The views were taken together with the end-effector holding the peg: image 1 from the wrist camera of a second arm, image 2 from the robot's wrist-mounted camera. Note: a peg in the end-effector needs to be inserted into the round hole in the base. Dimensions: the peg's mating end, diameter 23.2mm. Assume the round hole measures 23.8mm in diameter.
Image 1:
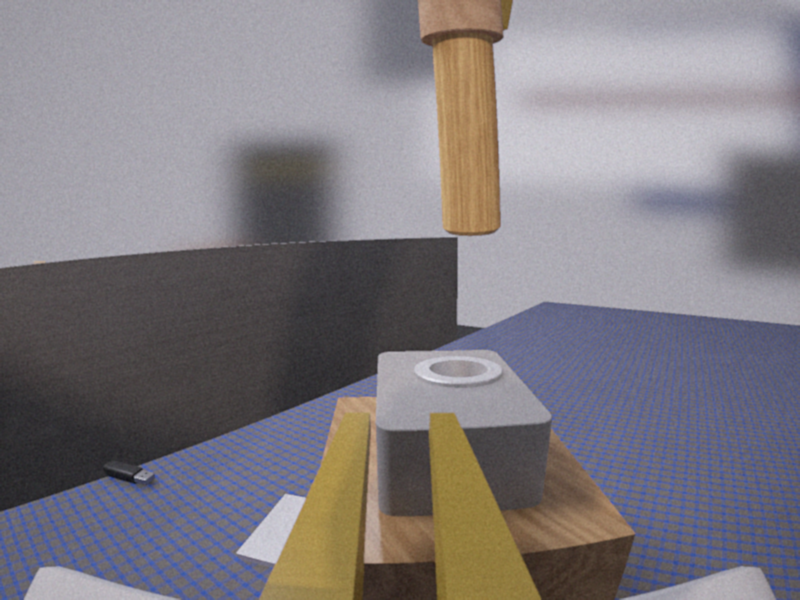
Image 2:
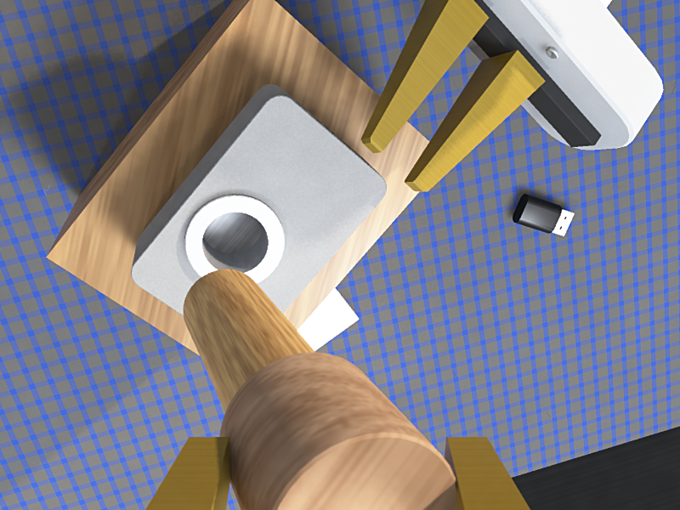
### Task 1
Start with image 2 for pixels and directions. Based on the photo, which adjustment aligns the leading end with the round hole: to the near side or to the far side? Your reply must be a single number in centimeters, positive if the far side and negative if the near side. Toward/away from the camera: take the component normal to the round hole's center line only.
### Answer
0.1
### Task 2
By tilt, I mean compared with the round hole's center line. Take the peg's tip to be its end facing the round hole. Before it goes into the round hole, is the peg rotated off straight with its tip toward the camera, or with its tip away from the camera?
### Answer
It's rotated with its tip away from the camera.
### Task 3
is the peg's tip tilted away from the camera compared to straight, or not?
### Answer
yes
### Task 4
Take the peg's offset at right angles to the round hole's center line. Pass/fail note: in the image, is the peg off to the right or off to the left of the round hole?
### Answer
Off to the left
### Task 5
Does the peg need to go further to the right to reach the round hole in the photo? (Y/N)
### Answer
Y
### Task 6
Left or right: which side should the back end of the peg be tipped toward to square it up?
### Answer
Left
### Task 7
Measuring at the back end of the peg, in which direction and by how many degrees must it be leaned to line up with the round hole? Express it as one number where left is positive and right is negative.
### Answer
+9°
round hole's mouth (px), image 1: [458, 368]
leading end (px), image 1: [471, 231]
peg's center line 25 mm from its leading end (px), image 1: [469, 168]
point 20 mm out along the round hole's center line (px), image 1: [459, 319]
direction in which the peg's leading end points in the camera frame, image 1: [0.06, 0.94, 0.32]
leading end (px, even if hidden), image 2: [222, 306]
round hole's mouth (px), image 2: [235, 243]
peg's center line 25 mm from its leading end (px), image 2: [242, 336]
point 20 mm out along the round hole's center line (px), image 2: [239, 263]
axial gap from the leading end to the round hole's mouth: 5.4 cm
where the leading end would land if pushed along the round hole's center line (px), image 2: [216, 243]
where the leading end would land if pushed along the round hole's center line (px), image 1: [469, 364]
